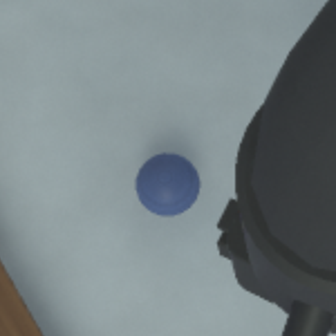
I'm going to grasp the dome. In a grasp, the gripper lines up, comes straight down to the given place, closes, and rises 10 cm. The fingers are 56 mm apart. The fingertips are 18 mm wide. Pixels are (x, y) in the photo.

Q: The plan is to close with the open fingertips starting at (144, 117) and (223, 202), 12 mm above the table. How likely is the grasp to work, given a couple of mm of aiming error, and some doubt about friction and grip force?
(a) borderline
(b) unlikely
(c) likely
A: b
